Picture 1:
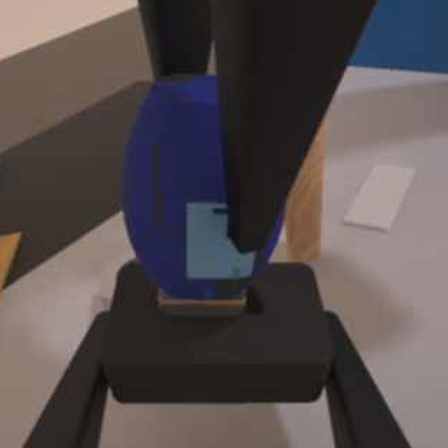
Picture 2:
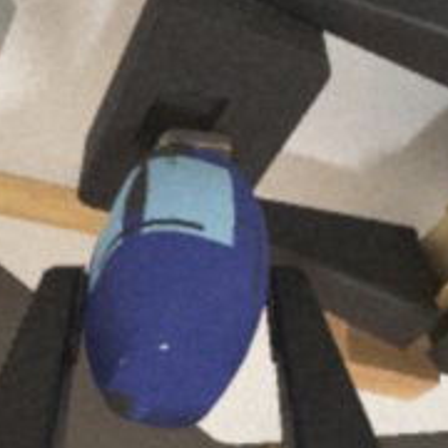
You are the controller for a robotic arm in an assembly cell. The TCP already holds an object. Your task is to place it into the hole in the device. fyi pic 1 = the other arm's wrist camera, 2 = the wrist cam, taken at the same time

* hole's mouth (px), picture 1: (222, 293)
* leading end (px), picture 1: (201, 299)
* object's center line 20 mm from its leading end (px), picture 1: (203, 228)
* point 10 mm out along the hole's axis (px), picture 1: (222, 262)
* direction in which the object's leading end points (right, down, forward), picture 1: [-0.04, 0.78, 0.62]
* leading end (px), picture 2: (183, 158)
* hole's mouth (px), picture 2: (176, 129)
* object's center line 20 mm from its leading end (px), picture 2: (177, 238)
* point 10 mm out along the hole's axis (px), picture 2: (175, 168)
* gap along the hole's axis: 1.5 mm
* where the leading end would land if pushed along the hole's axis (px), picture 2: (184, 152)
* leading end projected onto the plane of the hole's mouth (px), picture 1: (201, 304)
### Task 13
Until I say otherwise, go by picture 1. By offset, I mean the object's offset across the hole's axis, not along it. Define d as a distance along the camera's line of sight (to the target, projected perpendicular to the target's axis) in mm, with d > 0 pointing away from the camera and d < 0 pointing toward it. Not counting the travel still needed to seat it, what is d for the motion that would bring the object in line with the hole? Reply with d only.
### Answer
3.3
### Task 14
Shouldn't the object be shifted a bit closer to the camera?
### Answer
No
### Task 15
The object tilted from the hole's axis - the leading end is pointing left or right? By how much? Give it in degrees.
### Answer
2° left
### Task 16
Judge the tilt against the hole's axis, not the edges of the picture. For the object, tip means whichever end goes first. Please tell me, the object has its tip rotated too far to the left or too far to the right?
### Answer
Too far to the left.
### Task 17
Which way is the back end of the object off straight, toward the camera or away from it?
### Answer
Away from the camera, by 3°.
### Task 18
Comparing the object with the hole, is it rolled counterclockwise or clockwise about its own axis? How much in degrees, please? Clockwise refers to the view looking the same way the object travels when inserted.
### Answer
1° counterclockwise
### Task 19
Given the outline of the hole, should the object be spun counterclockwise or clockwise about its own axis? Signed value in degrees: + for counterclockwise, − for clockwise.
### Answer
-1
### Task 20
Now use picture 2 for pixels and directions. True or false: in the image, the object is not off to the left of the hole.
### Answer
True
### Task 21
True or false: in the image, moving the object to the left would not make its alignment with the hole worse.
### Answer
True
